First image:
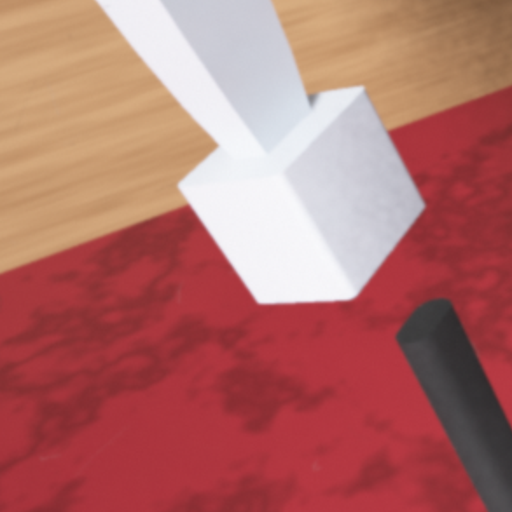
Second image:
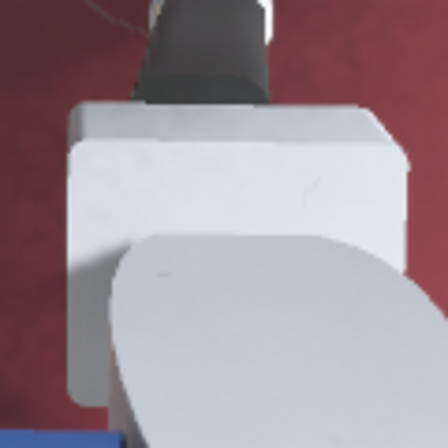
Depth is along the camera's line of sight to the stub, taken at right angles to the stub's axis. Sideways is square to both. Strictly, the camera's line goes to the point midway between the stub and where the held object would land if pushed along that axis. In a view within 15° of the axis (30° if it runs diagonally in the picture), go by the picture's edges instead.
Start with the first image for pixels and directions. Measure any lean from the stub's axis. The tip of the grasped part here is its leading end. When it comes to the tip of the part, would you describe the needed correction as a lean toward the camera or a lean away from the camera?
Toward
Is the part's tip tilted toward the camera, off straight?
No.
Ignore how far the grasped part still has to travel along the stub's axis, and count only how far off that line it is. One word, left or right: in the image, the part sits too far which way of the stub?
left
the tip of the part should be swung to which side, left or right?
left
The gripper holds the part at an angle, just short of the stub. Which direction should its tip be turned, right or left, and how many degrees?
Left, 2 degrees
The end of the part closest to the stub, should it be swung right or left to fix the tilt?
It should be swung left.
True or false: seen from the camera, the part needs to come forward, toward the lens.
True
